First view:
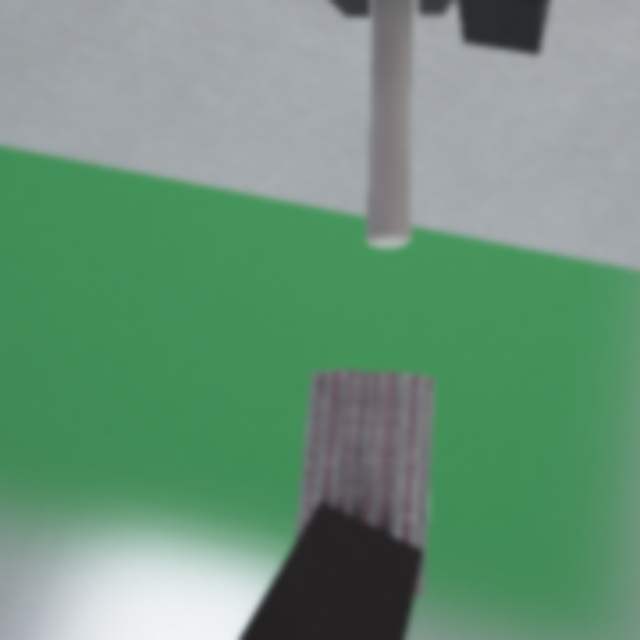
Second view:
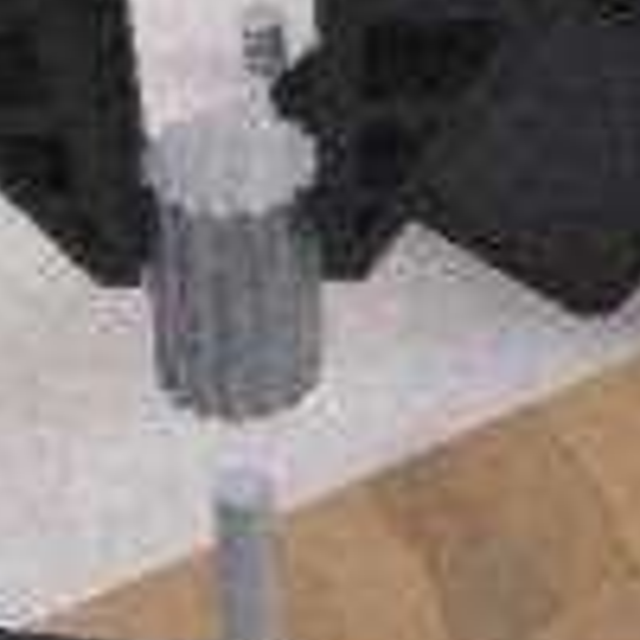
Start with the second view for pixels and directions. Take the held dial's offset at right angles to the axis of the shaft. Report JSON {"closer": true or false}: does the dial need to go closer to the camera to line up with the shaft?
{"closer": false}
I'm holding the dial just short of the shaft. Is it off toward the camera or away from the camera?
It's off toward the camera.
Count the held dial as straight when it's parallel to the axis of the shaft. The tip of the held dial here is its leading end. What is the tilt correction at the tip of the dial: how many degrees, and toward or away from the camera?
3° toward the camera
